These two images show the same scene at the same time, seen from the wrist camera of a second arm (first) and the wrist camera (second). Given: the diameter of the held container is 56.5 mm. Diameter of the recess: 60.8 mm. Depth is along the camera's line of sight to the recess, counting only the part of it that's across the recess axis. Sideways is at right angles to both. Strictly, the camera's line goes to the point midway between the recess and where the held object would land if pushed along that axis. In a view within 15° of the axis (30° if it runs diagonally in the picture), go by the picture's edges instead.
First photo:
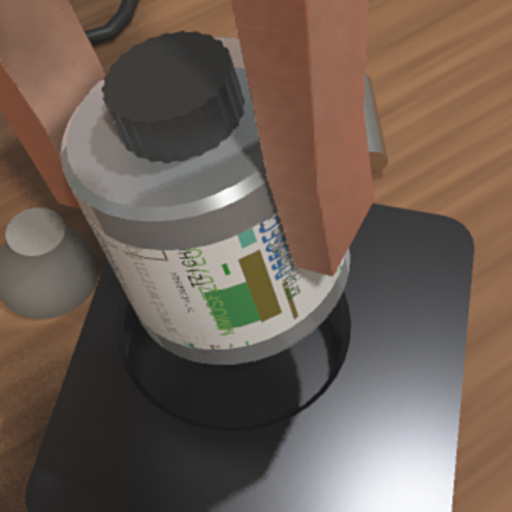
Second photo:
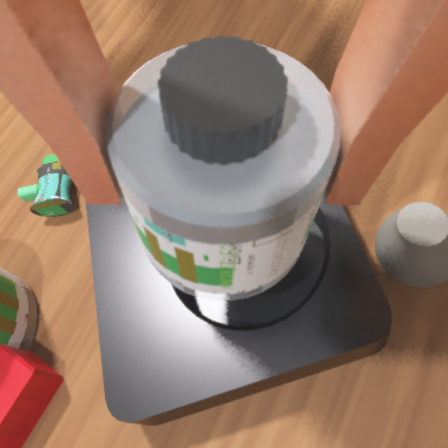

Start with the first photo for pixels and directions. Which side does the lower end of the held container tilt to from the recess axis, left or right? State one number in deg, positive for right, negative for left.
14
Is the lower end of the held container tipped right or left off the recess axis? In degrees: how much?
Right, 14°
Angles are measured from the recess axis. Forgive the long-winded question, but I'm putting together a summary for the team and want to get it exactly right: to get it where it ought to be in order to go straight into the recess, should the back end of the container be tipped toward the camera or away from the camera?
Toward
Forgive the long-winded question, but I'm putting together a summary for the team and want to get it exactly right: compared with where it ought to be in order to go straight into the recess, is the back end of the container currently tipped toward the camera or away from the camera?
Away
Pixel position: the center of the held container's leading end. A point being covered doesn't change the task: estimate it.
[242, 274]
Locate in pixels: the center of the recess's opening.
[233, 320]
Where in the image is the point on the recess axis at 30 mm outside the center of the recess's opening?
[233, 261]
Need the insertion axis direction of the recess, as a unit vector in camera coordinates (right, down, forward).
[-0.03, 0.61, 0.79]
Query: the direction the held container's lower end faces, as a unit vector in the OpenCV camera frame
[0.21, 0.68, 0.71]
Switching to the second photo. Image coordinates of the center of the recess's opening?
[244, 243]
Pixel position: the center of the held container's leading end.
[222, 220]
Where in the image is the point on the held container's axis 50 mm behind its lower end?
[222, 133]
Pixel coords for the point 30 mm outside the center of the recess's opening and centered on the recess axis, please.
[224, 210]
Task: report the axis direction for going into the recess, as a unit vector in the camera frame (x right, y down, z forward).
[0.28, 0.51, 0.81]
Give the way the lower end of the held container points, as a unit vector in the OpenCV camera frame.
[0.02, 0.54, 0.84]
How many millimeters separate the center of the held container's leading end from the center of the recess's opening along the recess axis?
24.4 mm
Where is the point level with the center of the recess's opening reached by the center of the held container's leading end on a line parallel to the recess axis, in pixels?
[238, 246]
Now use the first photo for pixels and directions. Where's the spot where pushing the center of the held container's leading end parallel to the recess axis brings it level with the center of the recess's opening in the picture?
[241, 321]
